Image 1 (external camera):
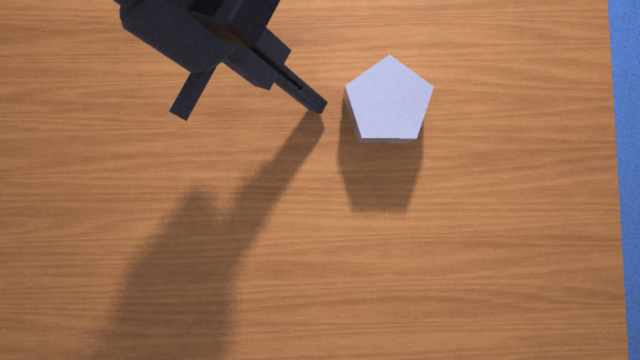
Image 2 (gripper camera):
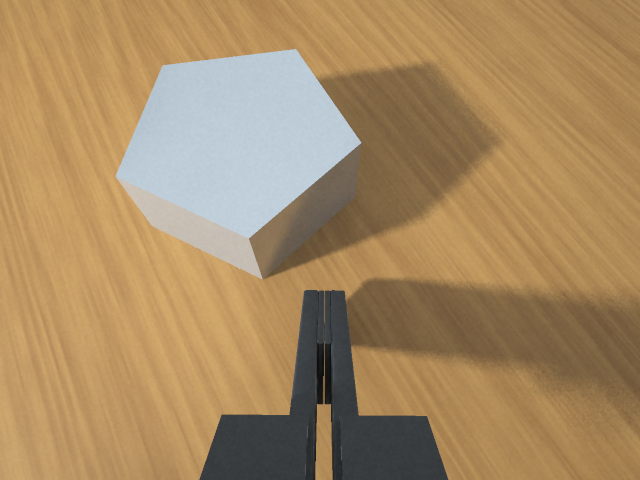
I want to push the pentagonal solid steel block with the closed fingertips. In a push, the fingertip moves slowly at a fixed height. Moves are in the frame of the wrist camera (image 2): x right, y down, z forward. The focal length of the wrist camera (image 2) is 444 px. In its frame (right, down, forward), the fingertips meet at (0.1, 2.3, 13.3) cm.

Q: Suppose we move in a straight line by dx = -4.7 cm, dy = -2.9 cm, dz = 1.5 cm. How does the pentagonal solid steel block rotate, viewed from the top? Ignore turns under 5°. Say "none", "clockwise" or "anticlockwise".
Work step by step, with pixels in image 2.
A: The push goes from (324, 315) to (181, 220).
In image 2, it goes mostly left.
The center of mass is at (245, 158). Projected to the push's height, it's at (249, 174).
The push's line passes below the center of mass.
Pushing left, below the center of mass, turns it clockwise.
Answer: clockwise

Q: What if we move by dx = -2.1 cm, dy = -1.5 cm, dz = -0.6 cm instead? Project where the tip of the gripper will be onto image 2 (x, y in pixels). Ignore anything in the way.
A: (250, 266)

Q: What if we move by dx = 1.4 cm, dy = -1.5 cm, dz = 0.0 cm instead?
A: (370, 265)
